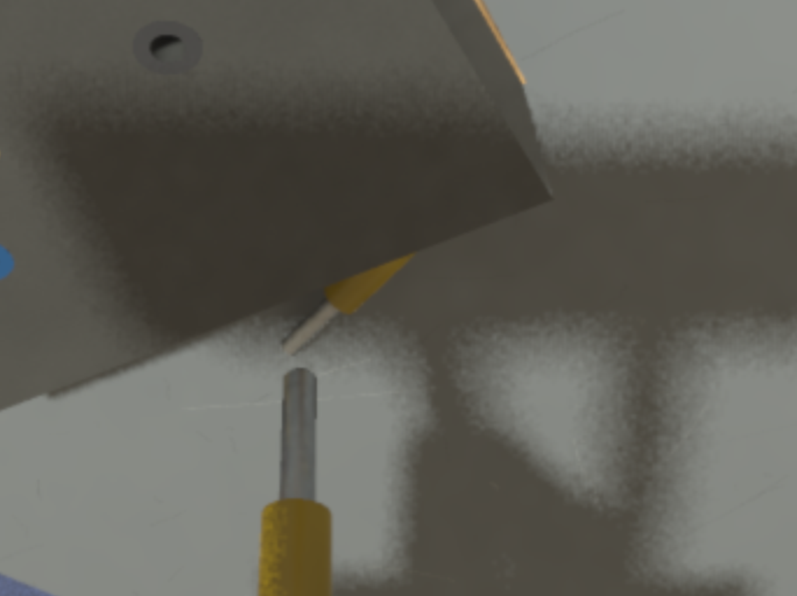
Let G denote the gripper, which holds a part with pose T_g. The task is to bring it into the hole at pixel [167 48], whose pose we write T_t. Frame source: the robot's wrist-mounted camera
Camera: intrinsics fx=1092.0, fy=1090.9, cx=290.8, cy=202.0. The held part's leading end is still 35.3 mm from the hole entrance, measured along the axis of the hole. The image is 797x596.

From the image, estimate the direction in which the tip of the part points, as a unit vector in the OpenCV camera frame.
[0.03, -0.74, 0.67]

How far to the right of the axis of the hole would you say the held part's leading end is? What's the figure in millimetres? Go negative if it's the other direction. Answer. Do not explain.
+16.0

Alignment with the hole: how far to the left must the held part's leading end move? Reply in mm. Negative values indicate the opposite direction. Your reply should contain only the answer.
+16.0

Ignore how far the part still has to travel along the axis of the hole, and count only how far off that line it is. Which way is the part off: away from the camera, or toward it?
away

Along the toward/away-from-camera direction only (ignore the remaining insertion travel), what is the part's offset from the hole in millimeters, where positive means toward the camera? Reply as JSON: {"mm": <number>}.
{"mm": -20.8}

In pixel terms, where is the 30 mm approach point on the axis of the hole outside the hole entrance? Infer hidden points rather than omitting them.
[157, 228]

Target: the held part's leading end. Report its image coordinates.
[300, 374]

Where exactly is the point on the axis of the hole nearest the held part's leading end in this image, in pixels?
[155, 267]

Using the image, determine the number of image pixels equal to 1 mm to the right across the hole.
8.0

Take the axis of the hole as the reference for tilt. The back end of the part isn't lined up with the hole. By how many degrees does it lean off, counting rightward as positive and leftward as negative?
-4°

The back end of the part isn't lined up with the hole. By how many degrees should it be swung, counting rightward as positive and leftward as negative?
+4°
